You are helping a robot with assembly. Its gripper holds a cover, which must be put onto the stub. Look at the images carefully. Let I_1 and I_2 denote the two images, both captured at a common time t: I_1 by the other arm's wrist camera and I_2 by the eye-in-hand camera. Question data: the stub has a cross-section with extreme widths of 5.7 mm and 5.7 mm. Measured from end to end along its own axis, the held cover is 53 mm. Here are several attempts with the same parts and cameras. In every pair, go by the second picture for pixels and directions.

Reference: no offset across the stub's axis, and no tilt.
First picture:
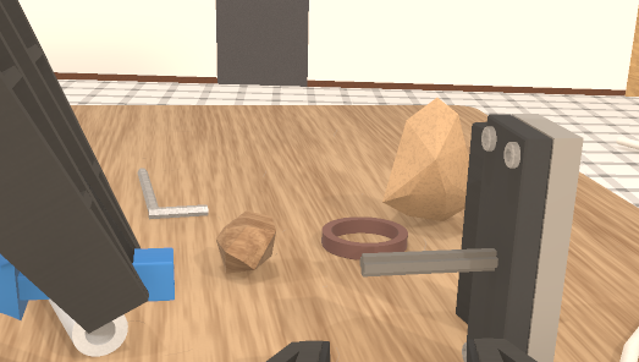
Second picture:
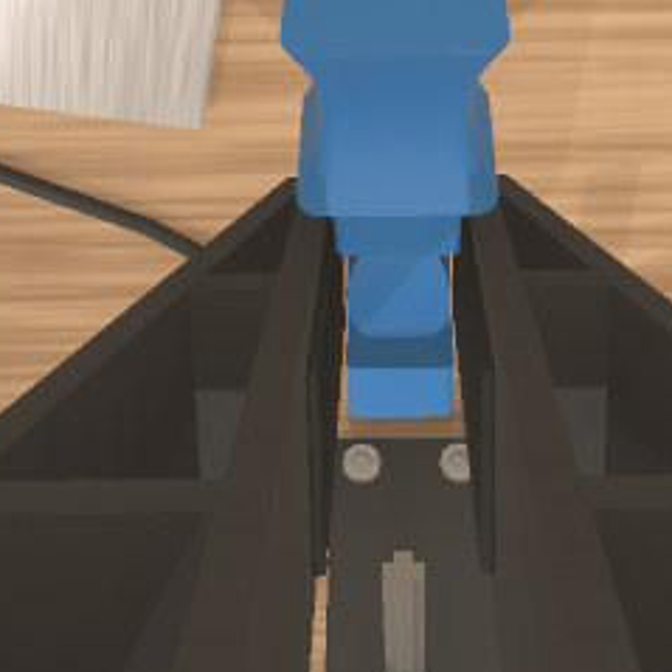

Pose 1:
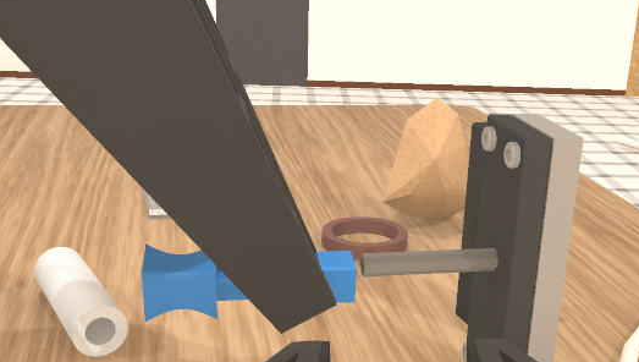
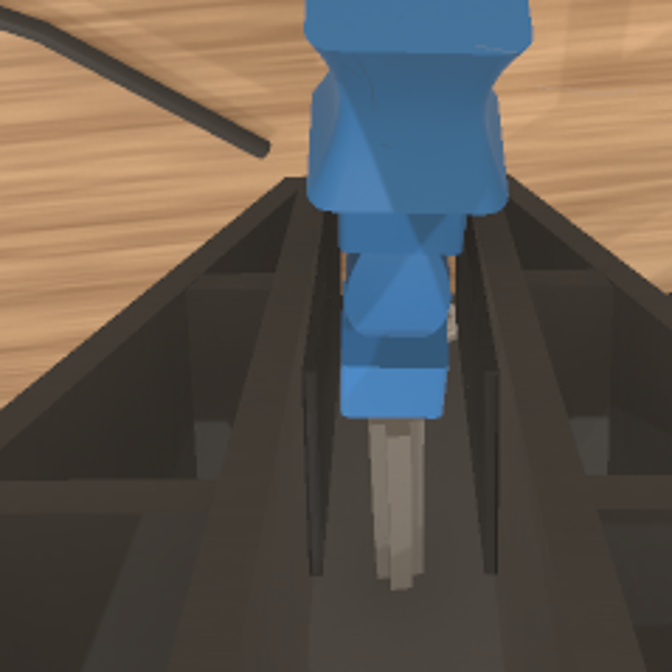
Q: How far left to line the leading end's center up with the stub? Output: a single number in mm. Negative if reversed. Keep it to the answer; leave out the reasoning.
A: -0.4
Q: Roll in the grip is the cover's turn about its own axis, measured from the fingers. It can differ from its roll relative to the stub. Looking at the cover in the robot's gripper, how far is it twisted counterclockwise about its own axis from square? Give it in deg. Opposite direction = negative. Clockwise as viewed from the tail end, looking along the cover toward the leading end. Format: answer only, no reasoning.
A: 0
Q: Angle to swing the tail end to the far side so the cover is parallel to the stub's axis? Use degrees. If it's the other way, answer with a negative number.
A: 0
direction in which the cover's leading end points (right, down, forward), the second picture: [-0.03, 0.75, 0.67]

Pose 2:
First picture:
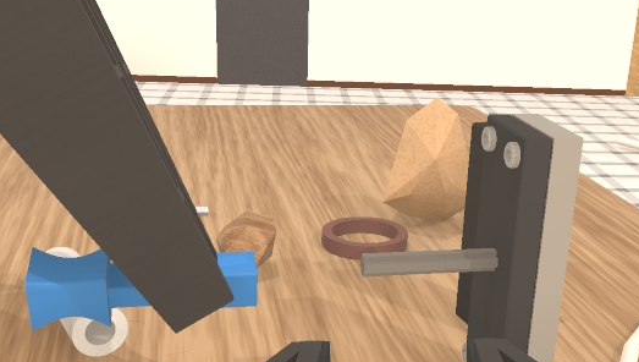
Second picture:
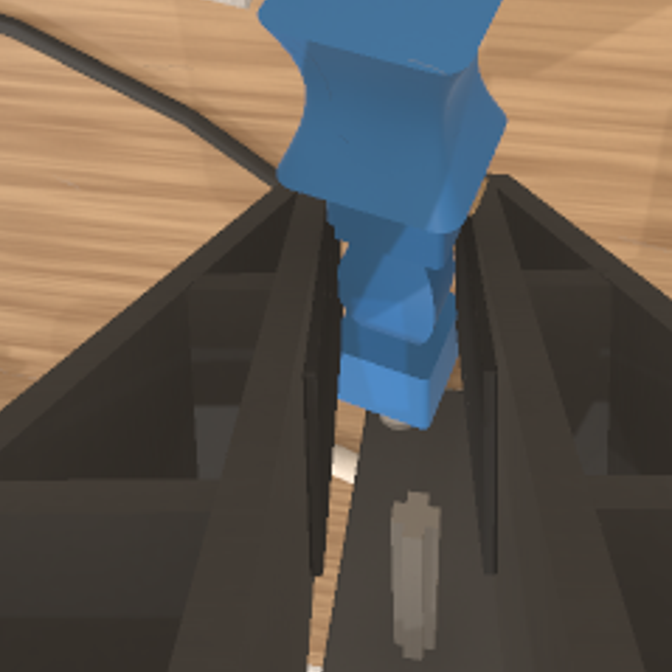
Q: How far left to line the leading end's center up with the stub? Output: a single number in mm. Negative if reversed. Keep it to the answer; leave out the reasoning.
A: -1.8
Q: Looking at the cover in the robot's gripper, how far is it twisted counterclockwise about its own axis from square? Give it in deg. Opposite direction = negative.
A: -22
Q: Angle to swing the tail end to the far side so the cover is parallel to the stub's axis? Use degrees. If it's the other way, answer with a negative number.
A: 0
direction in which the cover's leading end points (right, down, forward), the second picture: [0.02, 0.74, 0.67]

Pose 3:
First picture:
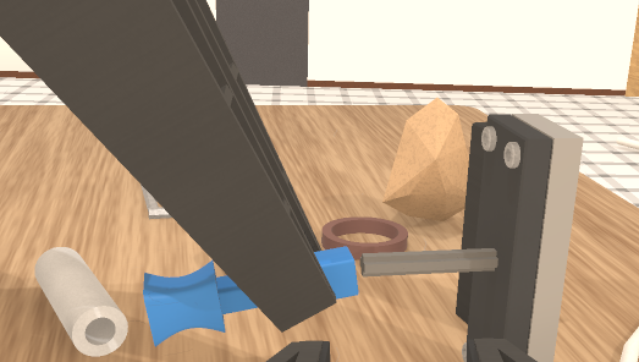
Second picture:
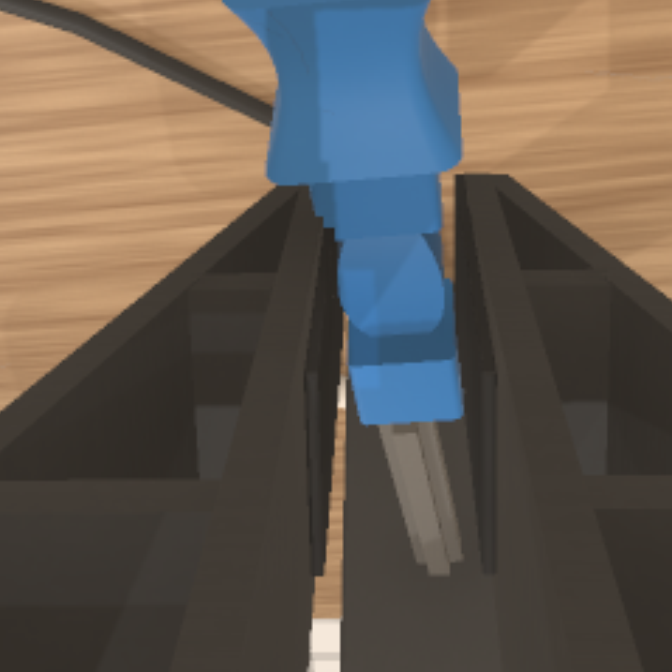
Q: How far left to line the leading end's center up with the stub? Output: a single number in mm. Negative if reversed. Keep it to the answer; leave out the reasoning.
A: 1.4
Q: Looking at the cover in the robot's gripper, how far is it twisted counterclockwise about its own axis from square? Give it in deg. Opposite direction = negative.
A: -1
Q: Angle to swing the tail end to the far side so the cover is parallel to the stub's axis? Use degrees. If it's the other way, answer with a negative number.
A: -9
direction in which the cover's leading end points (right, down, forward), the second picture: [0.13, 0.81, 0.57]

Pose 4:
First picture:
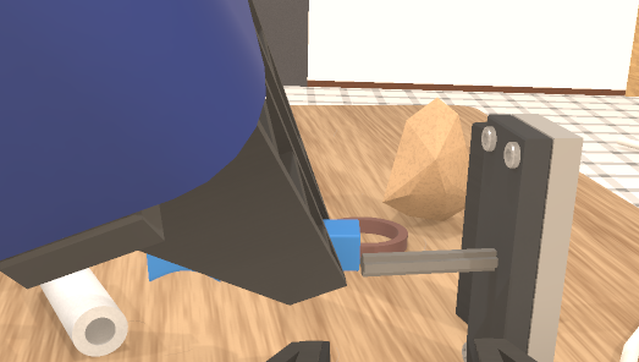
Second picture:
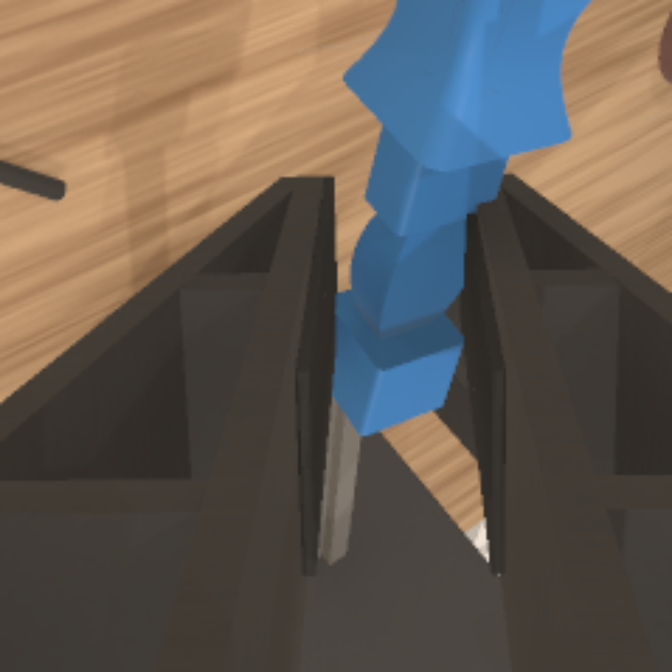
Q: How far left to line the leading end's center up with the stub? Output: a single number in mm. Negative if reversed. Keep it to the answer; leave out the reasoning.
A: 3.9
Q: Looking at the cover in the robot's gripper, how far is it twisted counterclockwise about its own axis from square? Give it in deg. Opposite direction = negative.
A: 33
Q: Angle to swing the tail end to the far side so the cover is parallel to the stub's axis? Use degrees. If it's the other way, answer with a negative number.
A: -7
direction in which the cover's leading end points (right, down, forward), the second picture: [-0.20, 0.84, 0.50]

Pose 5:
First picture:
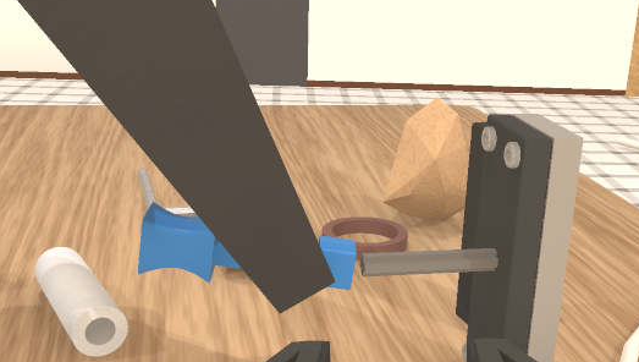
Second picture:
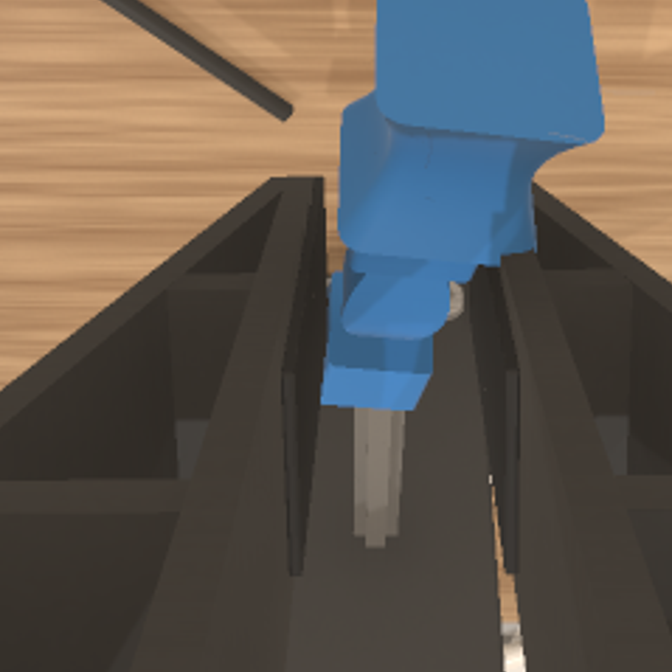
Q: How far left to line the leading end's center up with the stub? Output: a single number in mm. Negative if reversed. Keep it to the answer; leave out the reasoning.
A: -1.6
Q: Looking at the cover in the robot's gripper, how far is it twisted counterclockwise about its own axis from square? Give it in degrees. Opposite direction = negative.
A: -1
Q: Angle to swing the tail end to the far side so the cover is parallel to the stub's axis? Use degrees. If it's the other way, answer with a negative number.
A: 7
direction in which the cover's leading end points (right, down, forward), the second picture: [-0.17, 0.64, 0.75]
